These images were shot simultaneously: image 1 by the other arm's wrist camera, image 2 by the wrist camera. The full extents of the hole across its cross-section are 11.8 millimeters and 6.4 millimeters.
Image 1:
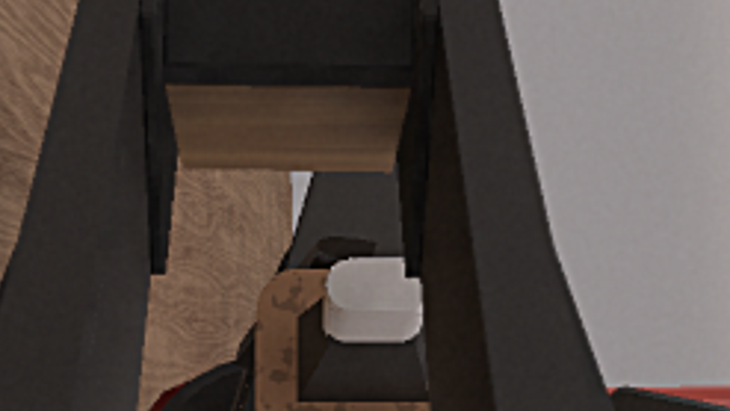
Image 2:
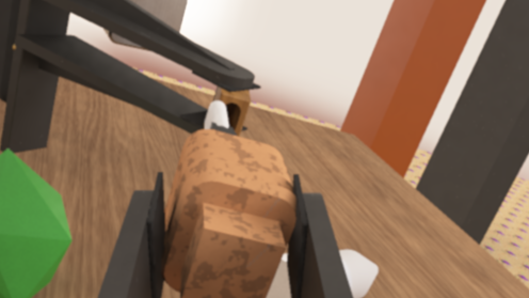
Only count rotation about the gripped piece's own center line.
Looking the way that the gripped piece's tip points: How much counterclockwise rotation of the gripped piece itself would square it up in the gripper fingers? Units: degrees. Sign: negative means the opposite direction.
16

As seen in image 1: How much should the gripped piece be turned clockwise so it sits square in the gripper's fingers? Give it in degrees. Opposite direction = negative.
16

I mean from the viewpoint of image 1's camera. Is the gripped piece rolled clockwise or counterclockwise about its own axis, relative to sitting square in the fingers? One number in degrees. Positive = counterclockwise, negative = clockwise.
16

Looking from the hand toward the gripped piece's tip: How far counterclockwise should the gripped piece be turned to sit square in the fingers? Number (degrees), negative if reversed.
16
